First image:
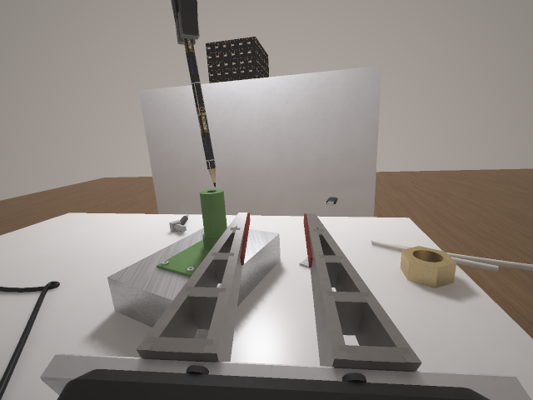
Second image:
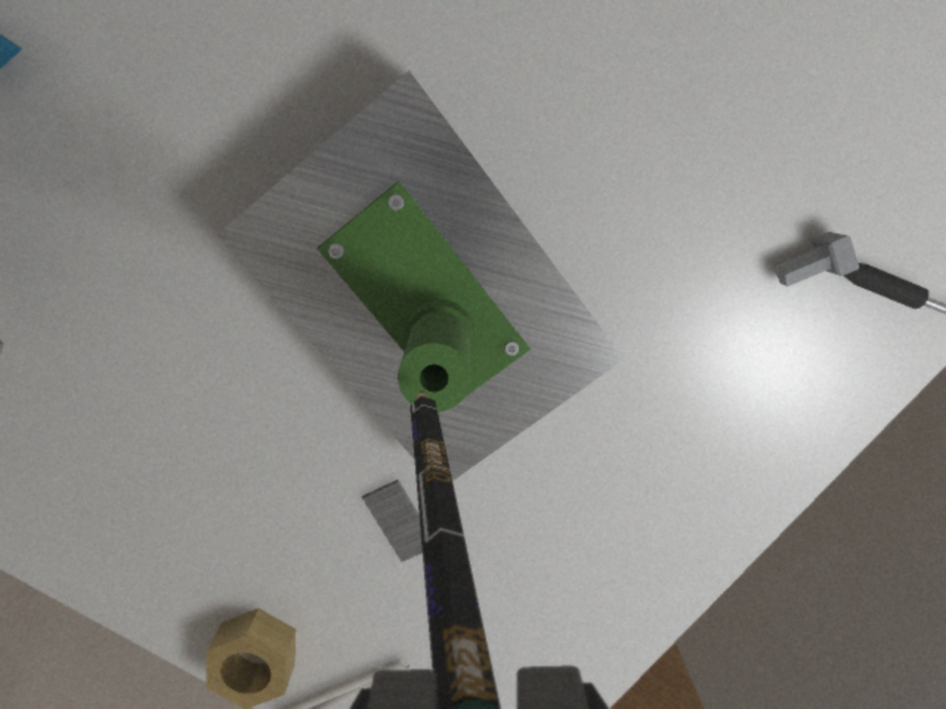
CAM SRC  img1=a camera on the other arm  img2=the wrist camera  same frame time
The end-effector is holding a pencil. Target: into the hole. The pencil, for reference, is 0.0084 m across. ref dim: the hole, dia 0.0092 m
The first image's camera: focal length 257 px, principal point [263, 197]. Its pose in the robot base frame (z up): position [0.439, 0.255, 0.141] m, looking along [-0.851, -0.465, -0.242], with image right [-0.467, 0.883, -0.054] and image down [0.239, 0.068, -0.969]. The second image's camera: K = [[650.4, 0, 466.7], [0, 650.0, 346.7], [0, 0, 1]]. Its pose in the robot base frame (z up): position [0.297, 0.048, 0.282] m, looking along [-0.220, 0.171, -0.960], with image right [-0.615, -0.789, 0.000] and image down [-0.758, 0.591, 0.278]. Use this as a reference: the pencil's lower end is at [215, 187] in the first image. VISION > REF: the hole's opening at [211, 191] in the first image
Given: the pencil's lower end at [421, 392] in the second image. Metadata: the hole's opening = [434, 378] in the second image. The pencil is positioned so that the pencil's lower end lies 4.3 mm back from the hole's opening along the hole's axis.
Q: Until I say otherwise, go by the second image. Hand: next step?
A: Tilt the pencil's tail end 6° to the left and 4° further from the camera, pivoting on its leading end. Move the pencil 3.1 mm to the right and 3.6 mm nearer to the camera. Then push it straight in.
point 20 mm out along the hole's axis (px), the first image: [209, 170]
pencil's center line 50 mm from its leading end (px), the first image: [205, 133]
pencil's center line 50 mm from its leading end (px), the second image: [430, 453]
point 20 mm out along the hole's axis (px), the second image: [430, 401]
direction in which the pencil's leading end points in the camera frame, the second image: [-0.11, -0.22, 0.97]
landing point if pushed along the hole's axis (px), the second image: [422, 387]
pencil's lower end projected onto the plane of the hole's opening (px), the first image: [215, 191]

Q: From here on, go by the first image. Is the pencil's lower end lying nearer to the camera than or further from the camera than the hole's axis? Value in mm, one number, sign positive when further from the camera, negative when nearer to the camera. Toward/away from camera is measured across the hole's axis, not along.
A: -3.0

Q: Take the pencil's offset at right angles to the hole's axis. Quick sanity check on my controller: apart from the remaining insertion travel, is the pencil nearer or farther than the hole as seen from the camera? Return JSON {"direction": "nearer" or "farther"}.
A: {"direction": "nearer"}

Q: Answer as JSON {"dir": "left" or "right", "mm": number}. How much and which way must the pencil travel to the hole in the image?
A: {"dir": "left", "mm": 3.7}

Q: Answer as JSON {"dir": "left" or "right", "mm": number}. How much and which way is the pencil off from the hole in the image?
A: {"dir": "right", "mm": 3.7}
